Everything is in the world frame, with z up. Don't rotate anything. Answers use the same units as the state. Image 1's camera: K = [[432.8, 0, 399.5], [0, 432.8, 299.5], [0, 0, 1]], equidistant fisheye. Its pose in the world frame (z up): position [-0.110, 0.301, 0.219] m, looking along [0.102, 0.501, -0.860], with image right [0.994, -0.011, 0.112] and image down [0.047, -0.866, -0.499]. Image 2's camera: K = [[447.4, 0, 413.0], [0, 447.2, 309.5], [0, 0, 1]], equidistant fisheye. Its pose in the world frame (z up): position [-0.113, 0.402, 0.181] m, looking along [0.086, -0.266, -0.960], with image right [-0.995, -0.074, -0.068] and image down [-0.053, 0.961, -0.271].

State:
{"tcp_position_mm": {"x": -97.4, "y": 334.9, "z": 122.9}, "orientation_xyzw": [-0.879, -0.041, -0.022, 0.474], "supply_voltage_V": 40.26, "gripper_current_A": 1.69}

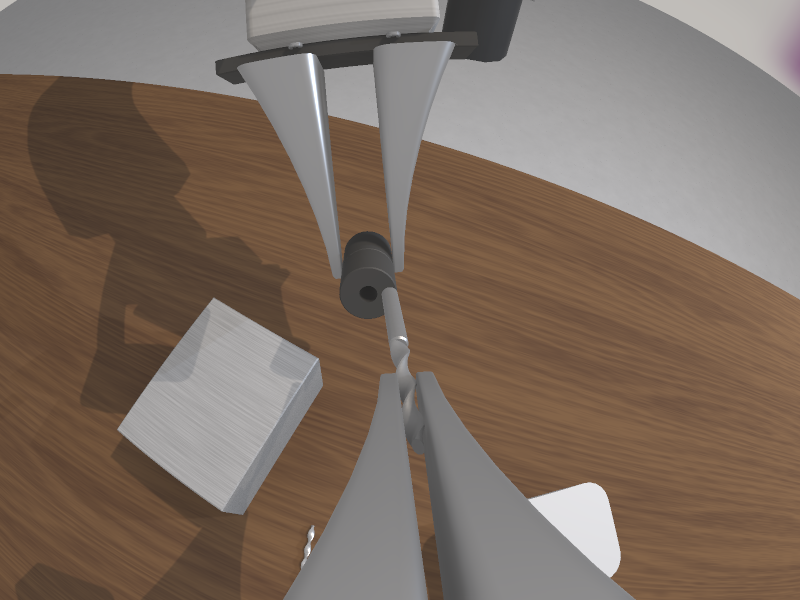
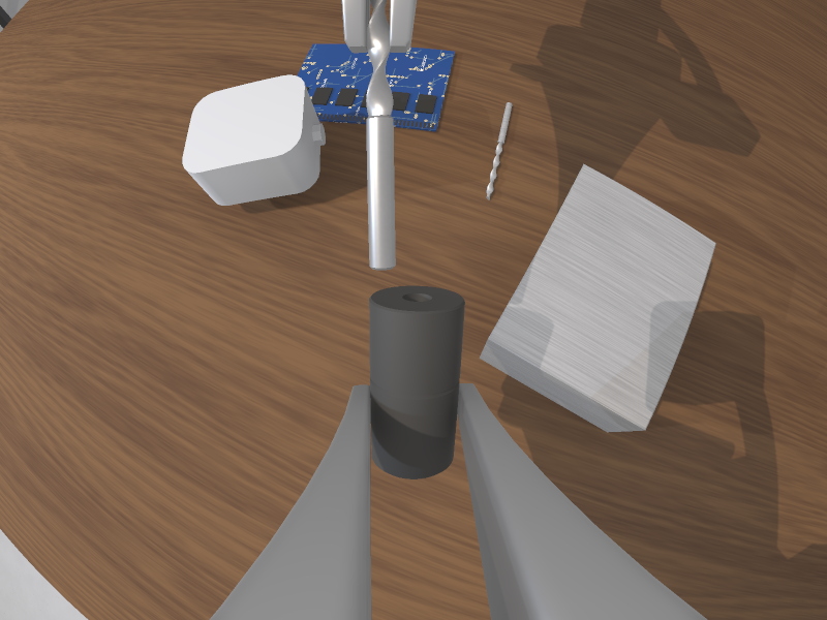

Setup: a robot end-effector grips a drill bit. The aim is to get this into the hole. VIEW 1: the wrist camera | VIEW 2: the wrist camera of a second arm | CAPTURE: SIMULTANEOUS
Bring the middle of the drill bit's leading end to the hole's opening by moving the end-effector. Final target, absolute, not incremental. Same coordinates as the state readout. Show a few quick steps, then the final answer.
Now at {"x": -97.4, "y": 334.9, "z": 122.9}
Move by {"x": -6.5, "y": 3.5, "z": -6.8}
x: -97.4 - 6.5 = -103.9
y: 334.9 + 3.5 = 338.4
z: 122.9 - 6.8 = 116.1
Final answer: {"x": -103.9, "y": 338.4, "z": 116.1}
